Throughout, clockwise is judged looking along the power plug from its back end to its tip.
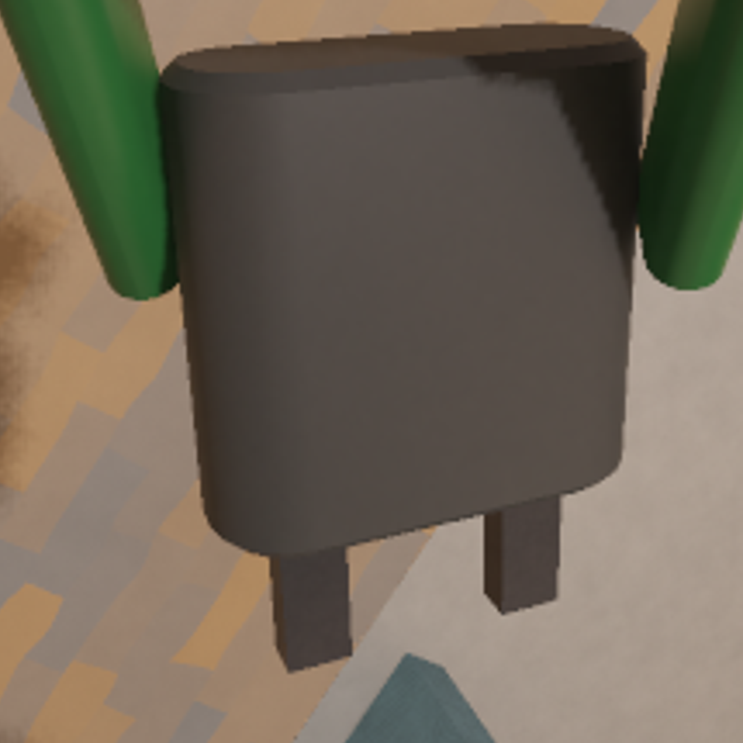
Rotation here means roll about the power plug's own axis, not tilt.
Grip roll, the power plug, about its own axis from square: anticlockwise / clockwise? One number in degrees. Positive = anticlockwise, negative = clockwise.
23
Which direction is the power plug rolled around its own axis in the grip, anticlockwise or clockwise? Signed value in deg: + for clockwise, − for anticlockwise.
-23
